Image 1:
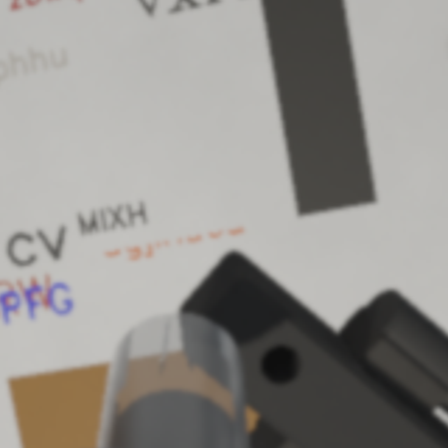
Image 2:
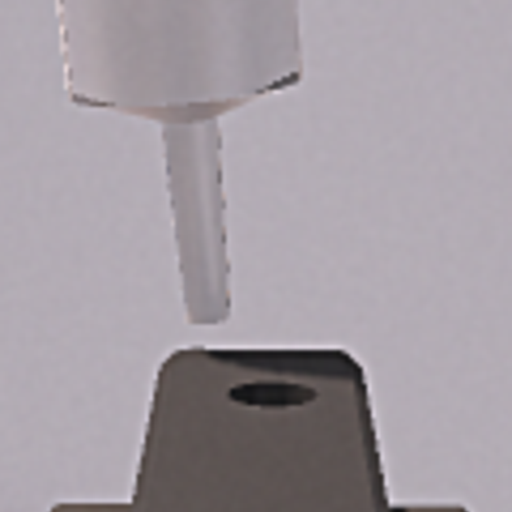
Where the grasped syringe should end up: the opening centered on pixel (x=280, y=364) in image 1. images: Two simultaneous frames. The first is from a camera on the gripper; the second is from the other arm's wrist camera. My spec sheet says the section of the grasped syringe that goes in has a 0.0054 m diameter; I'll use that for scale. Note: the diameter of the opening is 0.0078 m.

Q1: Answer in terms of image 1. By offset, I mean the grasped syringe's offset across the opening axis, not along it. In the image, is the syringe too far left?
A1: Yes
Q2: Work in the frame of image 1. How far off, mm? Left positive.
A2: 17 mm
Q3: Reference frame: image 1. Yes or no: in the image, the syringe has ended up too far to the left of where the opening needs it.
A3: Yes
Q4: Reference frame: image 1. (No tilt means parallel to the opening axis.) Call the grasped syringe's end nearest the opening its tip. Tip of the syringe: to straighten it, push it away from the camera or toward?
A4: Away
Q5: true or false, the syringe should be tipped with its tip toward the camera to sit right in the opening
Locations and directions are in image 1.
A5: false
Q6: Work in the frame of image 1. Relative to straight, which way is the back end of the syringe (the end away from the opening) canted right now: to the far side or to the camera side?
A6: Far side
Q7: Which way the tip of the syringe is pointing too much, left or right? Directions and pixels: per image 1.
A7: It points too much to the right.
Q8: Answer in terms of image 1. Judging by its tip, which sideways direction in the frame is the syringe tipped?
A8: Right
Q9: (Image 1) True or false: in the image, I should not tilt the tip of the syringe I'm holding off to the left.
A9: False
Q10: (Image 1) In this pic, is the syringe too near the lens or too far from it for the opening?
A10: Too near
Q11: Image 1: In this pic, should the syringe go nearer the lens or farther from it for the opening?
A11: Farther
